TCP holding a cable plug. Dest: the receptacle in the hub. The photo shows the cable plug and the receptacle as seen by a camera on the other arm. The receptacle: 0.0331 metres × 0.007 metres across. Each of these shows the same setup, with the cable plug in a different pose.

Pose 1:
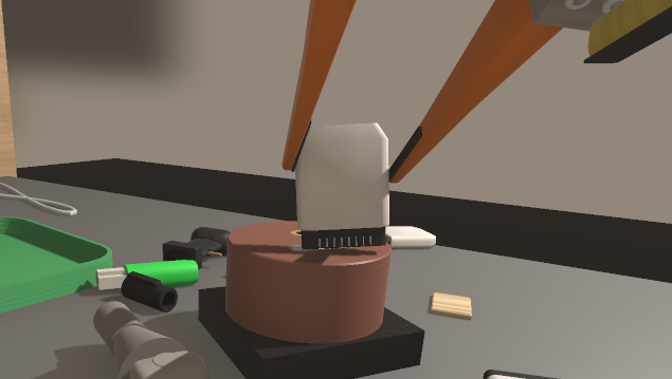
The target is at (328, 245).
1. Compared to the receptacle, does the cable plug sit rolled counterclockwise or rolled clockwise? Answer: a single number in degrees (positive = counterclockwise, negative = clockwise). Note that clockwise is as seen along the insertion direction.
-22

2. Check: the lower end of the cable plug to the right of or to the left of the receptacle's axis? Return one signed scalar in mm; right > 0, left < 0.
5.8

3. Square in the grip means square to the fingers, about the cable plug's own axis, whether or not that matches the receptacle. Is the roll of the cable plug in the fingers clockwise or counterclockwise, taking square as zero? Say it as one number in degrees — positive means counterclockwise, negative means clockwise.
-2

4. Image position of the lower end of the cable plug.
(343, 246)

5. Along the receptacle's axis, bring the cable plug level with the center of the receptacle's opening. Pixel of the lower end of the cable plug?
(343, 251)

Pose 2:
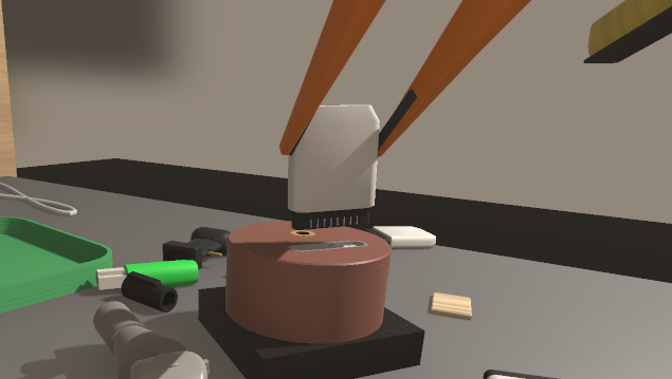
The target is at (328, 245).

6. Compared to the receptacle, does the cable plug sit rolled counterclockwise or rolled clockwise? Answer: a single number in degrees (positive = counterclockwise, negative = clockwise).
-8

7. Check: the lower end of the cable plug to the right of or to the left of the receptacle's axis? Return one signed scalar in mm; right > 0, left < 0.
0.0

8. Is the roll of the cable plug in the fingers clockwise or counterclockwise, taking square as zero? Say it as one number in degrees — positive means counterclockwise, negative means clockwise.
-8

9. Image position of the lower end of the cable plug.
(330, 225)

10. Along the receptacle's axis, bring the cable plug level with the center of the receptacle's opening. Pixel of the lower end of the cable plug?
(328, 245)

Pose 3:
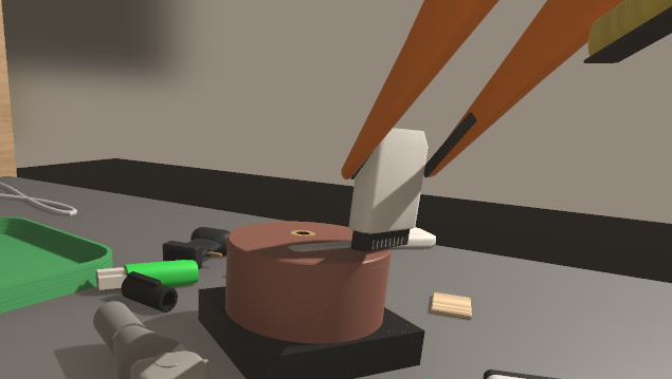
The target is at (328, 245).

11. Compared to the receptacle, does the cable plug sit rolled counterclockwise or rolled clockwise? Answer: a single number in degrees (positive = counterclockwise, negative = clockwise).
17

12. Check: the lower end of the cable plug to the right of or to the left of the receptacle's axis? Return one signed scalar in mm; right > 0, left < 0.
20.3

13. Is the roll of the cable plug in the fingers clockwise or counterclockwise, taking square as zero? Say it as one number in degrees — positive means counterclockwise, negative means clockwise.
17

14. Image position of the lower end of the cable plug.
(380, 246)

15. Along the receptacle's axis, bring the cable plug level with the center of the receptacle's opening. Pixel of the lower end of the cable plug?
(379, 248)

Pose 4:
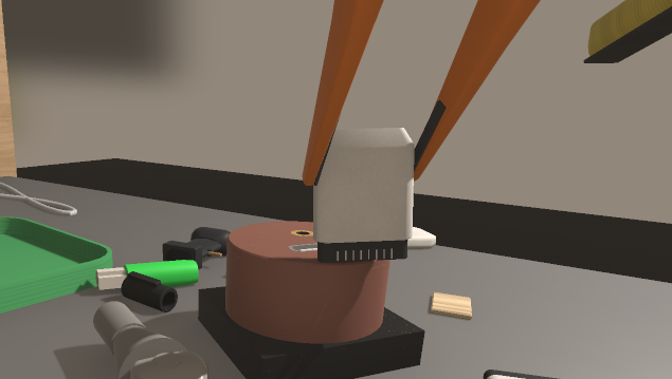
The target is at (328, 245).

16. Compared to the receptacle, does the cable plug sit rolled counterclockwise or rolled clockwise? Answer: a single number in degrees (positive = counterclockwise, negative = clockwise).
-20

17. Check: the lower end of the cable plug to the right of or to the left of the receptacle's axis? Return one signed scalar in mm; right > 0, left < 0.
13.0

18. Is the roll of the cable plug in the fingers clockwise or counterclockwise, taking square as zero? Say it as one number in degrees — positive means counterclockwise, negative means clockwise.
-12

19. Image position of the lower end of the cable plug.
(362, 259)

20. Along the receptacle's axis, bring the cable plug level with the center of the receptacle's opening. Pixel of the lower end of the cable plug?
(361, 262)

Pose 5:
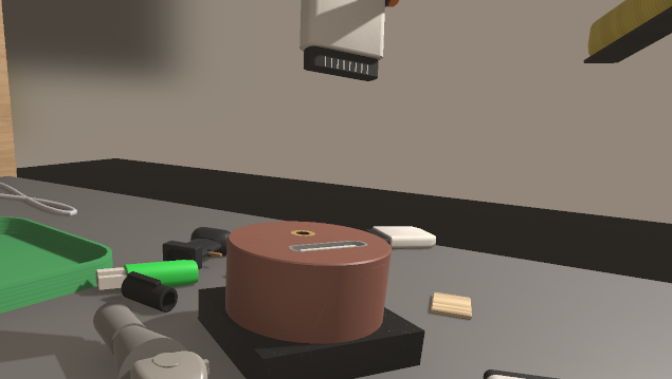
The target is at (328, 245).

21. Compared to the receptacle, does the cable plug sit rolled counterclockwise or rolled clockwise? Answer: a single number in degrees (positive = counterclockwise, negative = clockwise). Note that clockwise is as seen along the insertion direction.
2

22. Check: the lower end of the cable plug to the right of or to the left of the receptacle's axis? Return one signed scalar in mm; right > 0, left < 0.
-1.0

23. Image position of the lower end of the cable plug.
(341, 73)

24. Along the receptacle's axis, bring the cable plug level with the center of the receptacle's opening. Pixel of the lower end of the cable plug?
(327, 240)

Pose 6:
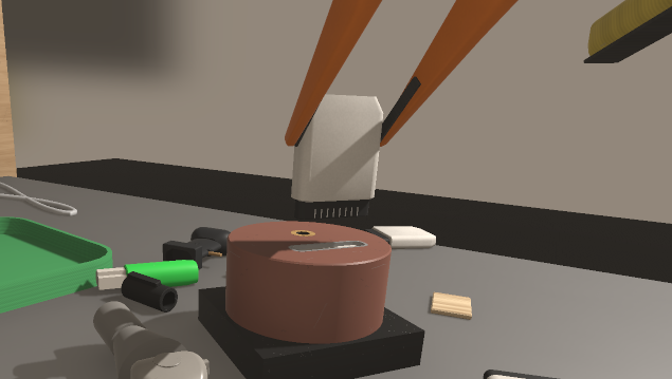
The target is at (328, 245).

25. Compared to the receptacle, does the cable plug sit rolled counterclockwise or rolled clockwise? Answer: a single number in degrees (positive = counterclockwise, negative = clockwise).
0

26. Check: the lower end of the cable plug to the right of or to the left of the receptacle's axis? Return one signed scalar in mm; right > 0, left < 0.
0.0

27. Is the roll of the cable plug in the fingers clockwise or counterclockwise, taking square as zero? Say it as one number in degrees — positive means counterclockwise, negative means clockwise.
0

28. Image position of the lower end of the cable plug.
(331, 216)

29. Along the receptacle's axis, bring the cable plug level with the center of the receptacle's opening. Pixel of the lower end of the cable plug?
(328, 245)

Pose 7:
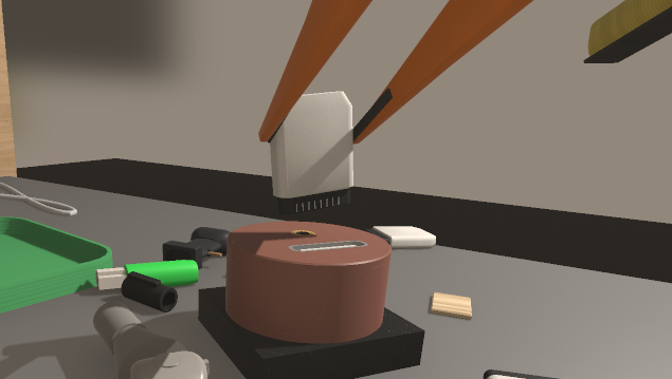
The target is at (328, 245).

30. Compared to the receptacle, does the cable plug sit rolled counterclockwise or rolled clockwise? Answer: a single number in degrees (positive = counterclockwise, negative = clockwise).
-3

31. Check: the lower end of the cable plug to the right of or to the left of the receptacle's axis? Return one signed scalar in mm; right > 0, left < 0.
-7.3

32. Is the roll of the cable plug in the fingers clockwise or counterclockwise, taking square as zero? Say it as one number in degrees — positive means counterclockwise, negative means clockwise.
0

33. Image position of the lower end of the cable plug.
(314, 207)

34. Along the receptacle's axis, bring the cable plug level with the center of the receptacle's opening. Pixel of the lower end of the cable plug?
(312, 236)

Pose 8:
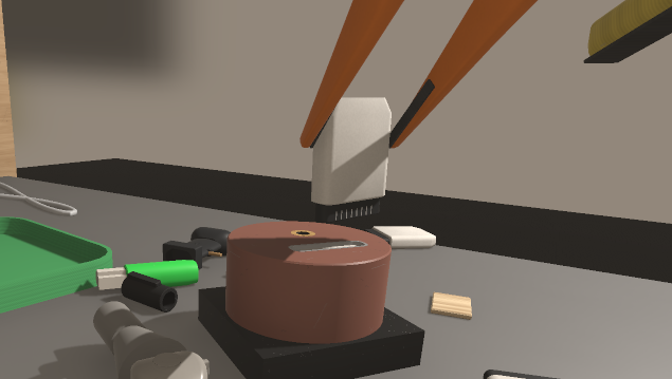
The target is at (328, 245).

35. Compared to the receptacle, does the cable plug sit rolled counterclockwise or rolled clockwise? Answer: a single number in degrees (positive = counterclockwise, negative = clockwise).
11

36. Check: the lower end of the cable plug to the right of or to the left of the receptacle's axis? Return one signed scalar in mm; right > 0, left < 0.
6.4

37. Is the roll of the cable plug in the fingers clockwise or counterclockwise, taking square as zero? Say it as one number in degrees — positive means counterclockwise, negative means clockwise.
11

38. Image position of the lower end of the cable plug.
(347, 216)

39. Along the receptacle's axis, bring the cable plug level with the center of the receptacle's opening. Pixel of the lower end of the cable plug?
(345, 244)
